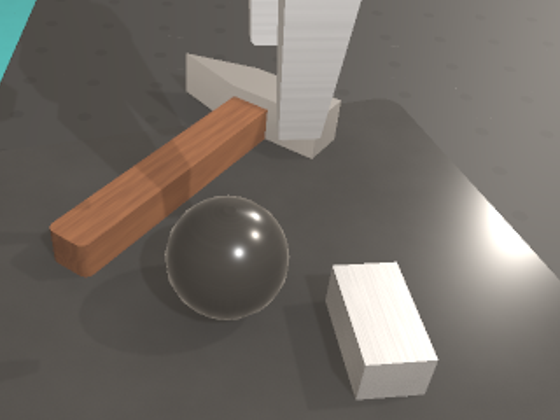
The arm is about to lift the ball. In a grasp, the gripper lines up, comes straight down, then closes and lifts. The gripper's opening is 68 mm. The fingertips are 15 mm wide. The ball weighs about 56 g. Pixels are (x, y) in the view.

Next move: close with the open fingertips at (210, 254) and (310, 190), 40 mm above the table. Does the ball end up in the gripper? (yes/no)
no
